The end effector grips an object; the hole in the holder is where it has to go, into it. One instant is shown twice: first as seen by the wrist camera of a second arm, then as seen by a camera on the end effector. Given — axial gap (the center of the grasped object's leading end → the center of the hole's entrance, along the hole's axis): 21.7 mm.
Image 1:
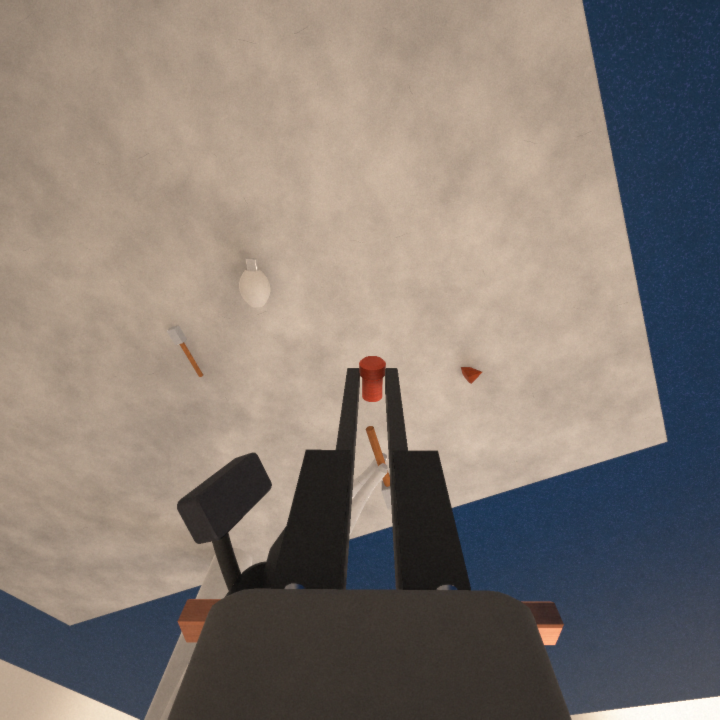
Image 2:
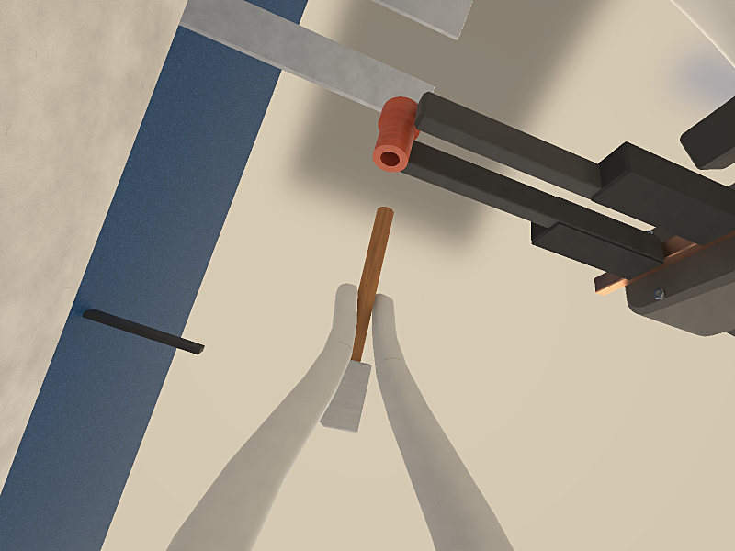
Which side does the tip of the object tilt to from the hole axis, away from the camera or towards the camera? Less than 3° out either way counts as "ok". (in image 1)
Away
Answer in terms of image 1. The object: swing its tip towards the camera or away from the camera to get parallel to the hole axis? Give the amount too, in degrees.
Towards, 5°
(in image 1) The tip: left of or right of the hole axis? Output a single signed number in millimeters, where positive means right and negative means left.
-1.6
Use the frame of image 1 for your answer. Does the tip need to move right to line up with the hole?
Yes
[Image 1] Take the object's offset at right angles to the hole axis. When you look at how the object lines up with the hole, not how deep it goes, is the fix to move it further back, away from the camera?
Yes
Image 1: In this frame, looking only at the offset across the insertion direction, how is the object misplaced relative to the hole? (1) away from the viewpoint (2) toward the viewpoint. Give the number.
2
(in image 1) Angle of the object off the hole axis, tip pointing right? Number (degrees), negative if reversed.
-16
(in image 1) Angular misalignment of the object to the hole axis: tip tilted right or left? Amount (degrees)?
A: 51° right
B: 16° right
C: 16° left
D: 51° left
C
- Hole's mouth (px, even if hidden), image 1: [372, 396]
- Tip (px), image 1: [369, 427]
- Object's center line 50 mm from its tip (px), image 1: [389, 487]
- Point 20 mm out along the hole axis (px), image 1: [372, 422]
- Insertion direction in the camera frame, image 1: [0.01, -0.87, -0.50]
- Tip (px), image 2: [386, 209]
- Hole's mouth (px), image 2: [390, 159]
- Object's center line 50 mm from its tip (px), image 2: [348, 372]
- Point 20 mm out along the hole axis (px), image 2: [377, 204]
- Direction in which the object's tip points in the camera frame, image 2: [0.22, -0.95, 0.22]
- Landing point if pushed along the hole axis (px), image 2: [399, 159]
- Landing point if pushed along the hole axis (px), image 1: [369, 398]
